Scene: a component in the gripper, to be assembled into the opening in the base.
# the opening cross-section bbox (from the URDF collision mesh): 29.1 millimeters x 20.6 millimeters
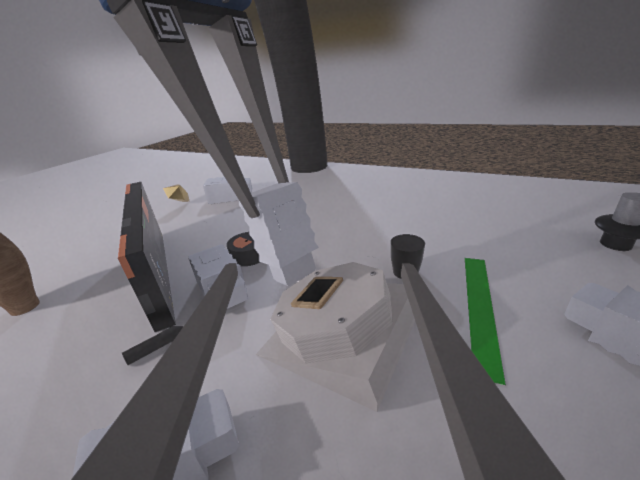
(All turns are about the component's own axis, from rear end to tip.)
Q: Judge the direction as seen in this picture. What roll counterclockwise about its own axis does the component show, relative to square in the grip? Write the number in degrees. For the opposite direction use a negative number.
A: -25.4

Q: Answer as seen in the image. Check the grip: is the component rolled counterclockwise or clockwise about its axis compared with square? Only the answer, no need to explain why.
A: clockwise

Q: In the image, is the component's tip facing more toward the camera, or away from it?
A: away

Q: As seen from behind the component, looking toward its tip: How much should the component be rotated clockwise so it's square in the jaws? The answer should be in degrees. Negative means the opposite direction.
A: -25.4
